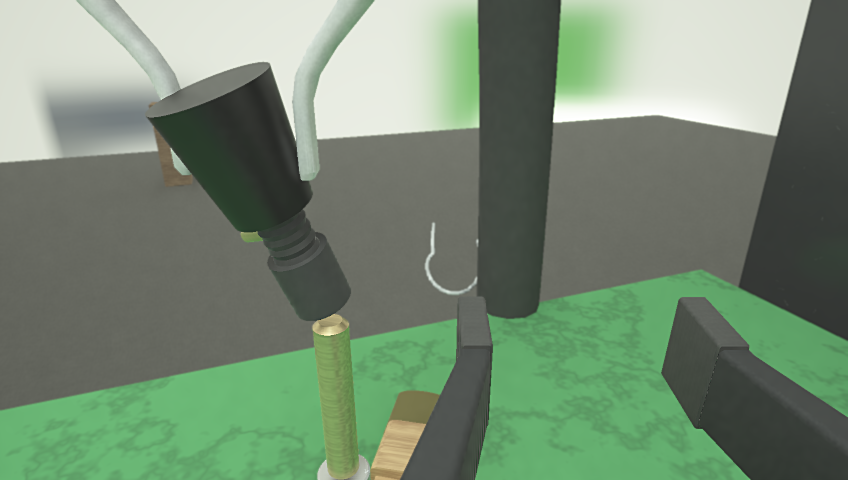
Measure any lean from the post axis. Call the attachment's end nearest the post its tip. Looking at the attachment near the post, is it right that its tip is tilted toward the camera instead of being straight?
No
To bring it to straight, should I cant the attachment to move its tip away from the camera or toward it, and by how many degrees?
Tip toward the camera, 8°
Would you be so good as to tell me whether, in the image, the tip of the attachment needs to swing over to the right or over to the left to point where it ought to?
It needs to swing 18° over to the left.
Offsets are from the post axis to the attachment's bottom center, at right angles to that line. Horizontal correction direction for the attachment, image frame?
right
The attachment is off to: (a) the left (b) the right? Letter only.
a
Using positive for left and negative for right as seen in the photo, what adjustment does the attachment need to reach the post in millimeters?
-1 mm
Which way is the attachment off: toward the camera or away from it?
Away from the camera, 1 mm.
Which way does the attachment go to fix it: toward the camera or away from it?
Toward the camera, 1 mm.
